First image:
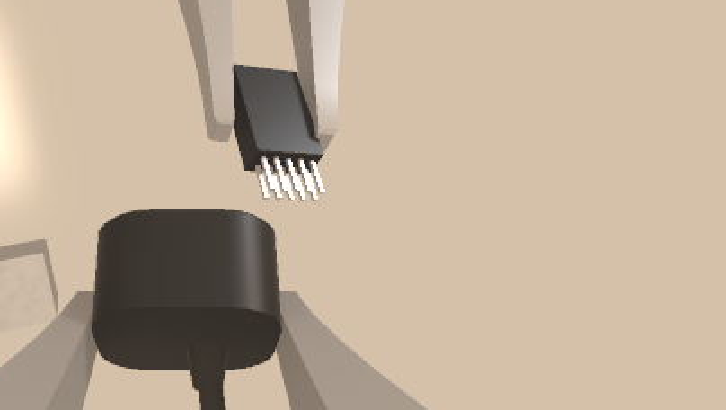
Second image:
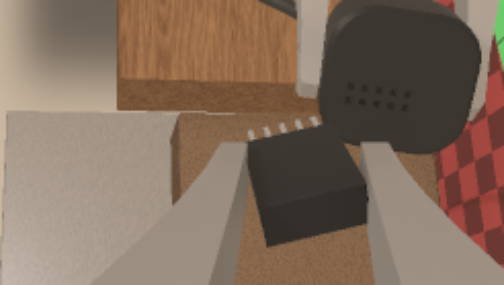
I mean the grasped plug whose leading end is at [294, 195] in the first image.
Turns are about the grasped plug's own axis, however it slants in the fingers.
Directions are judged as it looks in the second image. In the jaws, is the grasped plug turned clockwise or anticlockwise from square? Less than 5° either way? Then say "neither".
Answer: Anticlockwise
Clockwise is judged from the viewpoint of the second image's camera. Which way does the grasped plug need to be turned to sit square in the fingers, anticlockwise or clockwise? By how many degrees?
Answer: 10° clockwise
